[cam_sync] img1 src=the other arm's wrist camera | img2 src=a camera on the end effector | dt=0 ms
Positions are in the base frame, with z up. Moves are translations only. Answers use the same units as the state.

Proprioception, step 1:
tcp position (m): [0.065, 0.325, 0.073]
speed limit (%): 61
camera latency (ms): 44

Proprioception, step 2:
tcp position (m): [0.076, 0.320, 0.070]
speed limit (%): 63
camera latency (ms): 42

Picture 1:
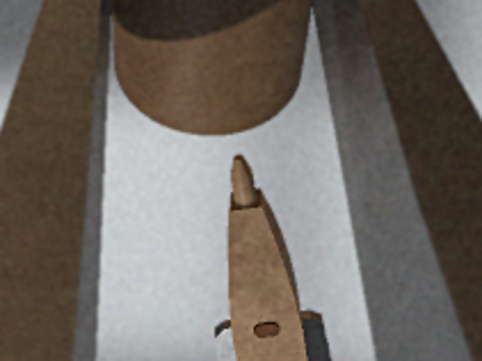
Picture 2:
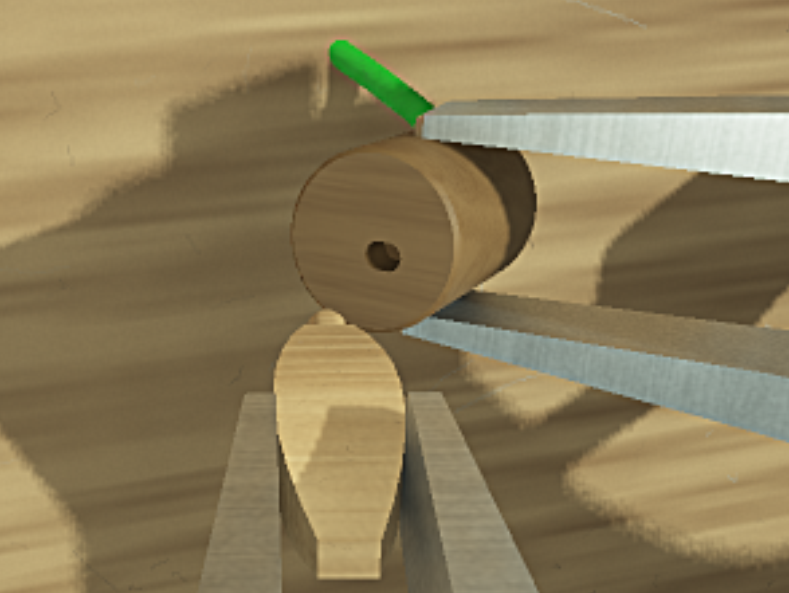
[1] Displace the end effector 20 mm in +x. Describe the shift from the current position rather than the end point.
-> [0.020, 0.000, 0.000]
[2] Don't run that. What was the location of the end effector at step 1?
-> [0.065, 0.325, 0.073]
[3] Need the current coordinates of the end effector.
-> [0.076, 0.320, 0.070]
